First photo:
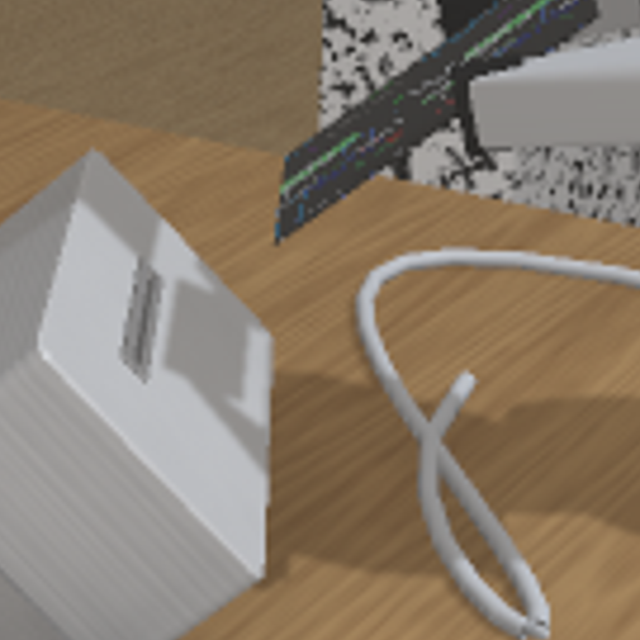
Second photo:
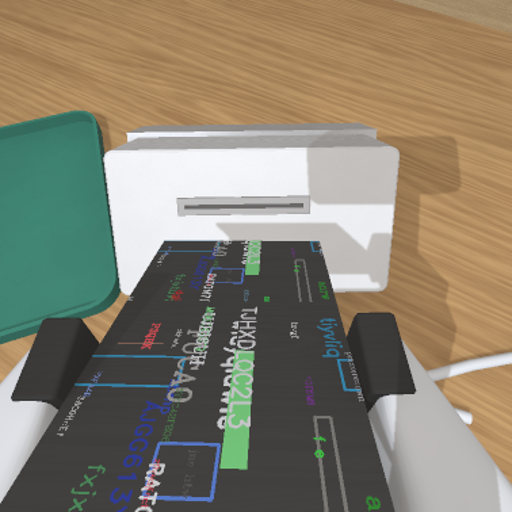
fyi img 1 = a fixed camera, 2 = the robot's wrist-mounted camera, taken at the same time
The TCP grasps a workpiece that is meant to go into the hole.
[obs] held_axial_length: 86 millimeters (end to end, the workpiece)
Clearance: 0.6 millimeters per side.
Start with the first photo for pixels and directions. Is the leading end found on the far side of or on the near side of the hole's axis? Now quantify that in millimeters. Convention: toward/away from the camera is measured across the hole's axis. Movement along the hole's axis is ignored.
0 mm
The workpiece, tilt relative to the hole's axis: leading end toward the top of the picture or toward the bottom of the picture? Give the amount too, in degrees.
3° up
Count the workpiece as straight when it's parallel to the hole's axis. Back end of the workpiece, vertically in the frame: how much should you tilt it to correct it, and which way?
3°, up
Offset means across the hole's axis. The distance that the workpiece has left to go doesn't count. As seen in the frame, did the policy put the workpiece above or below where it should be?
Above
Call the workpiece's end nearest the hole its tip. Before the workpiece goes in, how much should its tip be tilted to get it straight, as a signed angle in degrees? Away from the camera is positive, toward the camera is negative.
-2°
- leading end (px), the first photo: [280, 199]
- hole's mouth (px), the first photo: [145, 315]
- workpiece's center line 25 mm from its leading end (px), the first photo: [366, 137]
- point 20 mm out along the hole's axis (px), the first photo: [208, 265]
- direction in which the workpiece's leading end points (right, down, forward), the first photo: [-0.72, 0.57, 0.39]
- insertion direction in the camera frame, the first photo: [-0.71, 0.61, 0.36]
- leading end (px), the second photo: [241, 241]
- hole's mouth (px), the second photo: [243, 206]
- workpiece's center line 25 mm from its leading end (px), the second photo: [234, 280]
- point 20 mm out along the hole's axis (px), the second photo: [242, 221]
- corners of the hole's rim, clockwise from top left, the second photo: [184, 205], [302, 203], [302, 207], [184, 209]
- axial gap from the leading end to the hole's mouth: 44 mm
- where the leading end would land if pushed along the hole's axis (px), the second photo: [244, 202]
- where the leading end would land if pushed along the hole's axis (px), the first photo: [140, 309]
